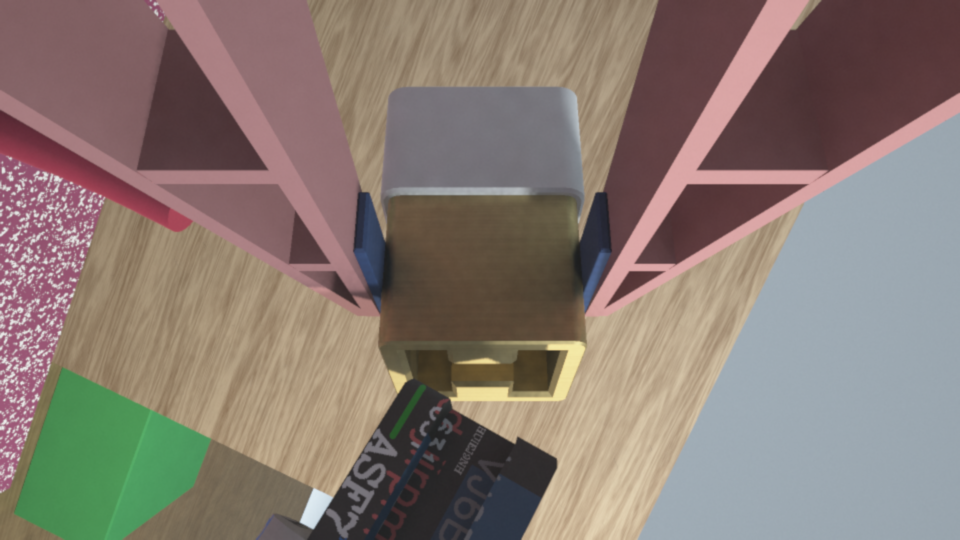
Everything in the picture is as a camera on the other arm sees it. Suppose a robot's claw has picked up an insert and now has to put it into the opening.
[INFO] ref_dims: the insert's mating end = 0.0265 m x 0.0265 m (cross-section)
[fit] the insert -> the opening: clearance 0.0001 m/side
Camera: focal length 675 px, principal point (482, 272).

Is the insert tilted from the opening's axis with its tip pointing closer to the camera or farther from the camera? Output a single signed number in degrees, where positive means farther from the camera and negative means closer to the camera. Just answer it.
-2

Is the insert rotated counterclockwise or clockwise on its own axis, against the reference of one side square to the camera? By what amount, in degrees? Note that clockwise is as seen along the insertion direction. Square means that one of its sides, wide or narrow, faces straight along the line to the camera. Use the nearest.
6° counterclockwise

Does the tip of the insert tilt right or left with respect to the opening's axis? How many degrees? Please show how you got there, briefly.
Tip at (484, 433)
10 mm back along its center line: (454, 486)
If it were straight, that would be at (484, 494)
The difference has a component of 29.9 px left
At about 6.09 px/mm, that's 29.9 / 6.09 = 4.9 mm
Its rear end leans asin(4.9 / 10) = 29° that way, so its tip points right
Answer: 29° right

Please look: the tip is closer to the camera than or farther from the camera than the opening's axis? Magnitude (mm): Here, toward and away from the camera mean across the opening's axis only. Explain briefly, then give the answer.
Tip at (484, 433), opening at (482, 376)
Gap along the axis ≈ 12.0 mm
Pushed straight in, it lands at (484, 366)
Its miss has a component of 10.1 px closer to the camera
Scale that way ≈ 1.72 px/mm
Offset = 10.1 / 1.72 = 5.9 mm
Answer: 5.9 mm closer

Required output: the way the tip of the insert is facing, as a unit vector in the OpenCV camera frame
[0.49, -0.79, 0.36]
